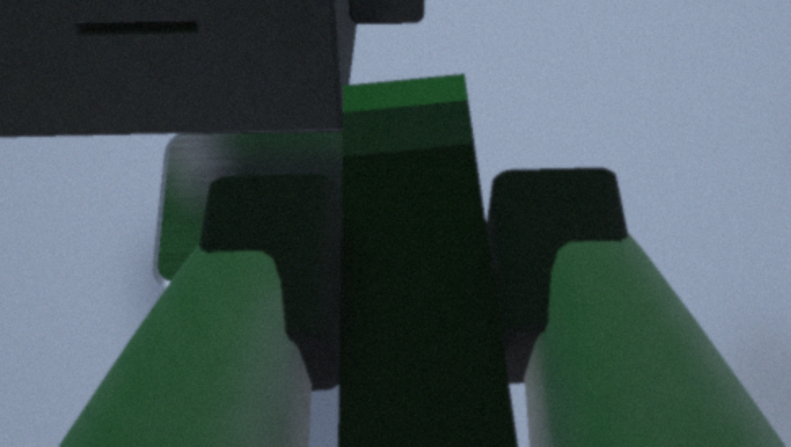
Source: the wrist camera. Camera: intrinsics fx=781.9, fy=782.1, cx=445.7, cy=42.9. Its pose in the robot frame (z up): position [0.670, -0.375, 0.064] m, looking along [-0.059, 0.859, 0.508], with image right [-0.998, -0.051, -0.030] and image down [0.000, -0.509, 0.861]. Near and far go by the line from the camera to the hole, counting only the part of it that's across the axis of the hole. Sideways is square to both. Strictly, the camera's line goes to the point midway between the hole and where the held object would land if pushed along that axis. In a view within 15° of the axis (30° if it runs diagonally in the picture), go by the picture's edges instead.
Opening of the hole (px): (137, 27)
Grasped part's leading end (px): (404, 81)
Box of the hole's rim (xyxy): [76, 21, 197, 33]
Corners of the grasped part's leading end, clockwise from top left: (343, 85), (464, 73), (464, 76), (344, 88)
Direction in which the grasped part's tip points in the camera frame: [-0.08, -0.68, 0.73]
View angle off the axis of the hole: 31.6°
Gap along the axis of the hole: 1.20 cm
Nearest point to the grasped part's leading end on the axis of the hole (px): (103, 76)
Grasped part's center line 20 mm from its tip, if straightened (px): (403, 195)
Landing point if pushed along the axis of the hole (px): (404, 32)

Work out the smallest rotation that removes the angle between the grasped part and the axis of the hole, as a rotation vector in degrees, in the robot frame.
[15, 0, 3]

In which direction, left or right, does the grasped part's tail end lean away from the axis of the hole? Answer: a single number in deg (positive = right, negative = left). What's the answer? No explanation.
8.0

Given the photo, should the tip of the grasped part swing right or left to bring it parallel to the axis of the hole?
Right

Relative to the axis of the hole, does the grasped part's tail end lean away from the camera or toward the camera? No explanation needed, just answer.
Away

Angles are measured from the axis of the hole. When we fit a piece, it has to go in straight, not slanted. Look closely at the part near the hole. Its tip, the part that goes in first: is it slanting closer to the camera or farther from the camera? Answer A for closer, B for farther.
A

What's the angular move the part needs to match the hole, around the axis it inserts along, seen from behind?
4.2 degrees clockwise

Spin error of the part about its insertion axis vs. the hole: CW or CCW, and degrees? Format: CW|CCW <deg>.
CCW 4.2

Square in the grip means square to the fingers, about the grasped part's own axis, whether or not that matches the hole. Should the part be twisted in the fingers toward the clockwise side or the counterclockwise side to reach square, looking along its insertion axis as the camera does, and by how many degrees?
the clockwise side, 3.9 degrees

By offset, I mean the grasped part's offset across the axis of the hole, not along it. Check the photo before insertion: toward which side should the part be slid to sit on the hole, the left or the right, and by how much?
The left, 30.5 mm

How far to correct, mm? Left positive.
30.5 mm

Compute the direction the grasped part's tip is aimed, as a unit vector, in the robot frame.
[0.04, 0.98, -0.21]

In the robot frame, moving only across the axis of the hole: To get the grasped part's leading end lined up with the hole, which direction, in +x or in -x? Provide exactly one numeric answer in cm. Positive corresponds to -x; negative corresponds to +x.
-3.24

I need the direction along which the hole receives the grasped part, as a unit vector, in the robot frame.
[-0.01, 1.00, 0.06]
